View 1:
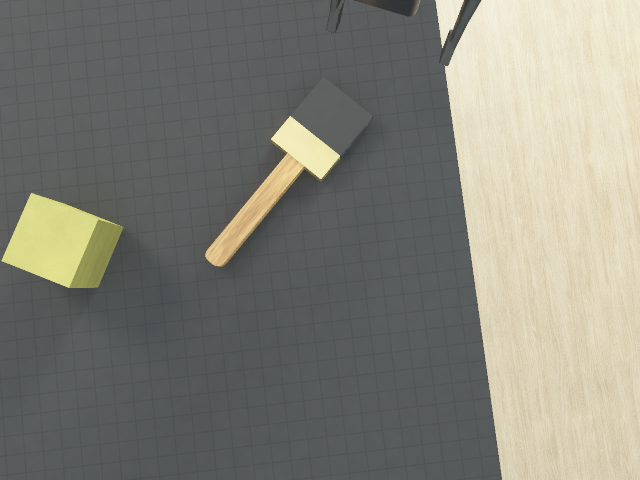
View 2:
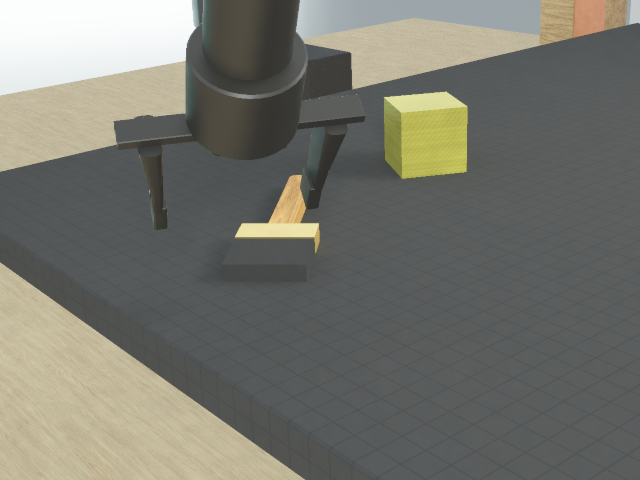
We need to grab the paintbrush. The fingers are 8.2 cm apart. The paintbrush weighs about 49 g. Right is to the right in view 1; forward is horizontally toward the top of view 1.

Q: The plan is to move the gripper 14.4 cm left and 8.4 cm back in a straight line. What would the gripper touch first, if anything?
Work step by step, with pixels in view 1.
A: Path of the gripper's tip: (388, 42) to (200, 149)
Height above the table: 6.4 cm to 6.4 cm
Nothing is in the way.
Answer: Nothing
